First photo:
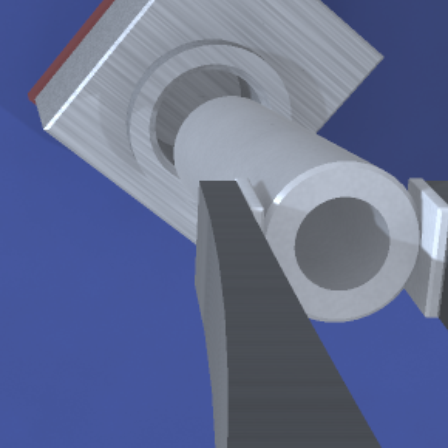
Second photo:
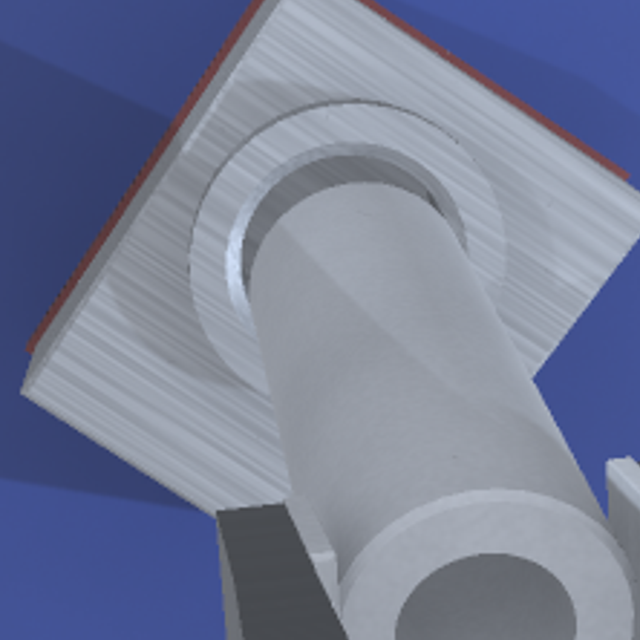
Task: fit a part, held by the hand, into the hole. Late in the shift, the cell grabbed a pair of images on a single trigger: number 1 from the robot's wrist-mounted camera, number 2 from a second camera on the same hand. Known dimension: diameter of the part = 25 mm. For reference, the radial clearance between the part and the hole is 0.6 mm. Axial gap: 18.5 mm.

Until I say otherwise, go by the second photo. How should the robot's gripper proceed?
Swing the part's tail end 3° to the left and 8° toward the top of the picture, pivoting on its tip. Move the part 0.5 mm toward the bottom of the picture. Then guide it straight in.

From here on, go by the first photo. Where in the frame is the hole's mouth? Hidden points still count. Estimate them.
(211, 125)

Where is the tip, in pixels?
(229, 152)

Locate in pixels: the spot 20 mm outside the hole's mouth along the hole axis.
(231, 151)

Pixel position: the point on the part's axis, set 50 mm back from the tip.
(285, 197)

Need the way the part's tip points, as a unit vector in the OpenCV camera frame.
[-0.06, -0.23, 0.97]

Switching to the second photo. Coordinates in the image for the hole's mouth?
(346, 263)

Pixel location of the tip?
(356, 287)

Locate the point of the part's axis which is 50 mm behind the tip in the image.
(421, 461)

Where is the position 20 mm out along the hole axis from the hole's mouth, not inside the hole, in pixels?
(357, 294)

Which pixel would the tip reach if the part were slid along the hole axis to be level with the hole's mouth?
(346, 258)

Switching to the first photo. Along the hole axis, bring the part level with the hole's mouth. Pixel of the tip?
(211, 128)

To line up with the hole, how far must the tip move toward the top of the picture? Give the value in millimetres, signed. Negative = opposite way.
+0.6
